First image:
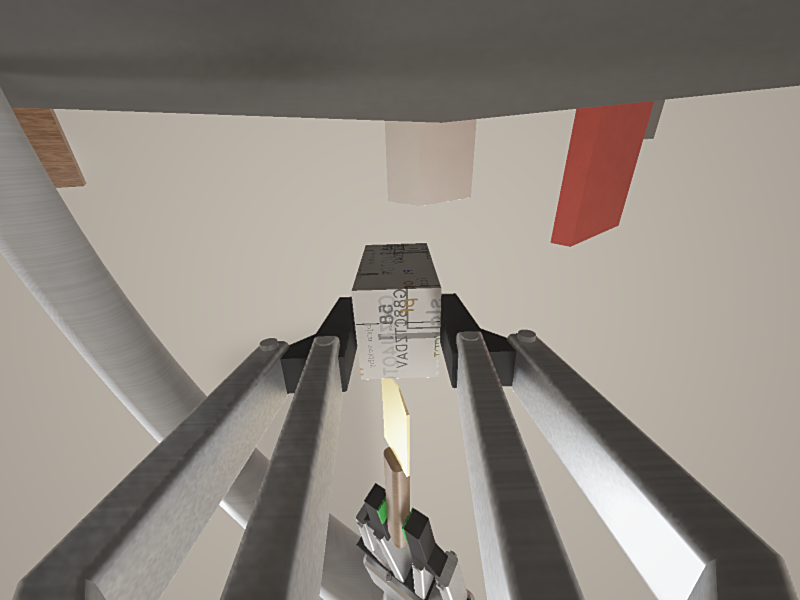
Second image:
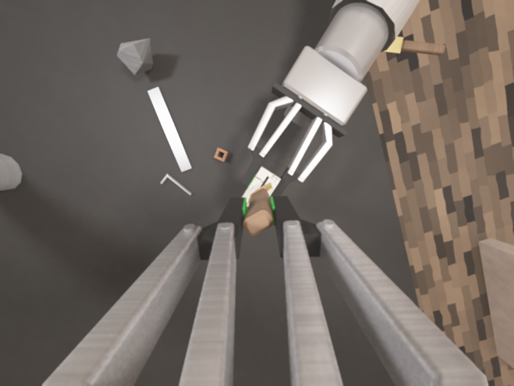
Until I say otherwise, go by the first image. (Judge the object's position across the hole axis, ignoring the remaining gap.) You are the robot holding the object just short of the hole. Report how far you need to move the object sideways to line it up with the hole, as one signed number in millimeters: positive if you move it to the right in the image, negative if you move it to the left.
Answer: +2.0 mm

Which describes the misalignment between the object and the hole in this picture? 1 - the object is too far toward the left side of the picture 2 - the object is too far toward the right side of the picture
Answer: 1

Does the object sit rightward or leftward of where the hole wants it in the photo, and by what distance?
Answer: Leftward, 2.0 mm
